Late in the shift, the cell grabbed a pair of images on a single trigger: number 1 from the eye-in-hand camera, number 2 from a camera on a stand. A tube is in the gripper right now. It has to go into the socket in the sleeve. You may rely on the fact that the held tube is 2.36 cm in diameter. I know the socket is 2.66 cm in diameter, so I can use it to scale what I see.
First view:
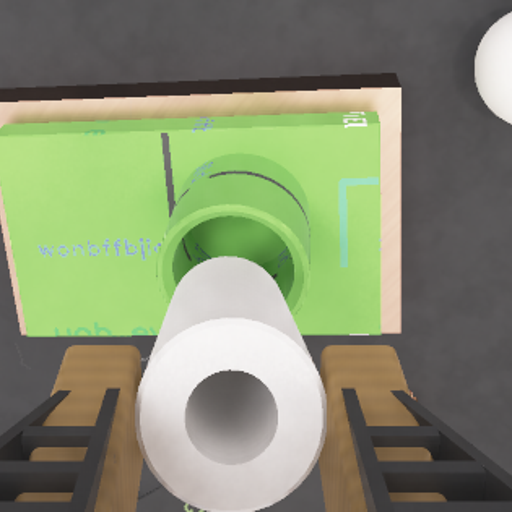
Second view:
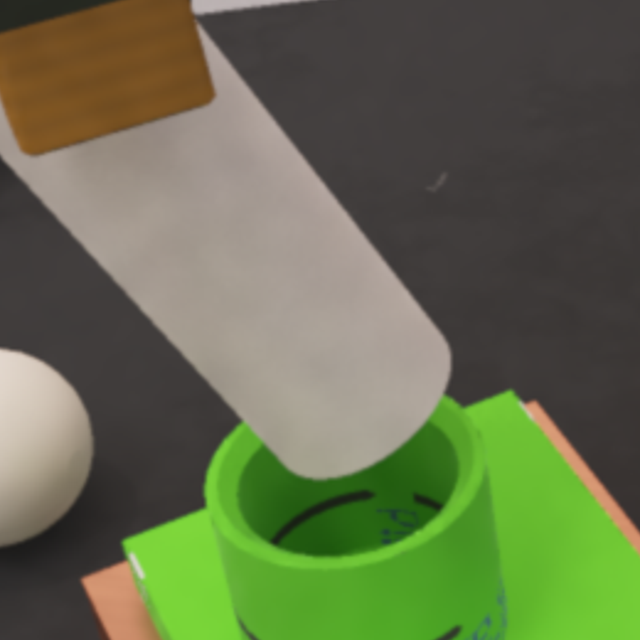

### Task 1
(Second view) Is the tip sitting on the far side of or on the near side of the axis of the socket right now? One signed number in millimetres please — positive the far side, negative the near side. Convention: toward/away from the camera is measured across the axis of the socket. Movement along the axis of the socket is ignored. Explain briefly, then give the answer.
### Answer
The second view: tip at [362, 398], socket at [346, 466]
The first view: tip at [227, 314], socket at [232, 275]
Let g be the gap along the axis, d the offset away from the second view's camera, and s the offset to the right in the second view
s ≈ 3.3 mm
In the second view it looks 7.5 mm out along the axis: 0.74 g + 0.67 d - 0.01 s = 7.5
In the first view it looks 0.4 mm across the axis (right is positive): 1.0 d - 0.06 s = 0.4
Solving: g = 9.6 mm, d = 0.6 mm
Final answer: +0.6
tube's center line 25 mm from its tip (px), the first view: [228, 341]
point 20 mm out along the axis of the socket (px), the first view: [223, 329]
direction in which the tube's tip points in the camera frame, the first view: [-0.01, 0.05, 1.00]
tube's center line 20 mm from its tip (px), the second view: [268, 287]
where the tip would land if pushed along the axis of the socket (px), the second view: [373, 458]
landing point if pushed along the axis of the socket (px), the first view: [231, 289]
